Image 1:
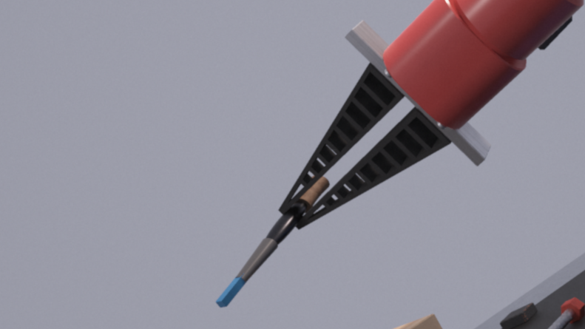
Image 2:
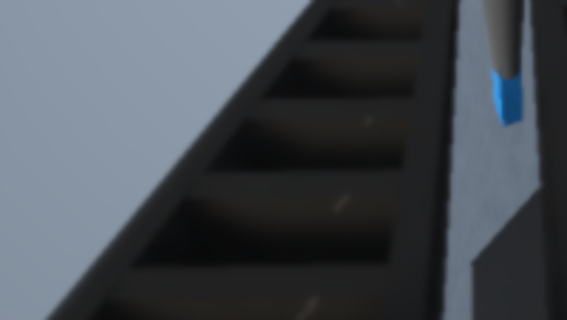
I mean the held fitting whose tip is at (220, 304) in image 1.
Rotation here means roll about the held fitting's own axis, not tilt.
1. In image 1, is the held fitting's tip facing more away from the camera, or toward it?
toward
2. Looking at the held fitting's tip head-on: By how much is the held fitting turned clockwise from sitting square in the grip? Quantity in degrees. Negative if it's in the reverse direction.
16.9
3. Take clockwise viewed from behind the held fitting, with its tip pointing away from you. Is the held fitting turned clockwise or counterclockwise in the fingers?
counterclockwise
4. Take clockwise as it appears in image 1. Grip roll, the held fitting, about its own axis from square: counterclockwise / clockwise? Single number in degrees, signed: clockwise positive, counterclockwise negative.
16.9
